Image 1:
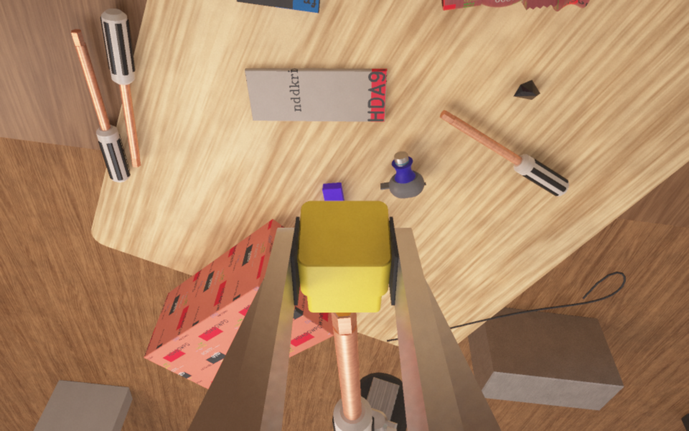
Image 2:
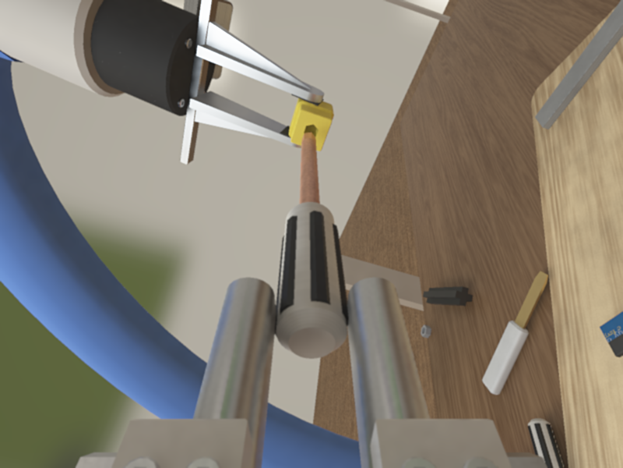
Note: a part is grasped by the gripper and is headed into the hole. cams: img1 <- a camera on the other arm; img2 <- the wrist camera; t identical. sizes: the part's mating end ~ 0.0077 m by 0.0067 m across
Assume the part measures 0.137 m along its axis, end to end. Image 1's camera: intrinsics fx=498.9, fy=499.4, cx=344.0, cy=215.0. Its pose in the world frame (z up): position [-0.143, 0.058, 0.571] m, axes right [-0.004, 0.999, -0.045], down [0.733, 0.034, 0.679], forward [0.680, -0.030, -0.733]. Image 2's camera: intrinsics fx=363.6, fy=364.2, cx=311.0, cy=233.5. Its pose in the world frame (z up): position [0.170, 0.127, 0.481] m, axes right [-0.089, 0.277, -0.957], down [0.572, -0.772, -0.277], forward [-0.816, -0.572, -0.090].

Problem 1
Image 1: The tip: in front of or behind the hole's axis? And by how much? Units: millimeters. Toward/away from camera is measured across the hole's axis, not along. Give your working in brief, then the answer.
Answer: Image 1: tip at (343, 307), hole at (344, 284)
Image 2: tip at (308, 138), hole at (311, 131)
Let g be the gap along the axis, d the offset away from image 1's camera, and s the offset to the right in image 1
s ≈ -0.3 mm
In image 1 it looks 7.0 mm out along the axis: 0.56 g - 0.83 d = 7.0
In image 2 it looks -1.3 mm across the axis (right is positive): 0.95 d + 0.32 s = -1.3
Solving: g = 10.6 mm, d = -1.3 mm
Answer: In front, 1.3 mm
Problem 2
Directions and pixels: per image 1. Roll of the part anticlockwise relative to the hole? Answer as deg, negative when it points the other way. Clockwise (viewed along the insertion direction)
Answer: -4
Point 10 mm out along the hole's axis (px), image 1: (344, 303)
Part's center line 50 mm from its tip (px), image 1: (349, 378)
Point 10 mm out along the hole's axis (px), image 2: (311, 138)
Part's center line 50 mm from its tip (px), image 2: (309, 178)
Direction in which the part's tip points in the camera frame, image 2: [-0.01, -0.56, 0.83]
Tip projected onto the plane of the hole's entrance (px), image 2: (308, 131)
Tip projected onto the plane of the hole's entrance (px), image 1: (343, 288)
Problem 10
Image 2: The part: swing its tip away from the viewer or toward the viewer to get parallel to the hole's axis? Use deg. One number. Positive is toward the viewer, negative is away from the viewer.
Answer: 3
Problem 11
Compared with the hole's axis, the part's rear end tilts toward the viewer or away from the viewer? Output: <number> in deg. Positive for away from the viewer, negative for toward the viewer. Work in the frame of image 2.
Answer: -3
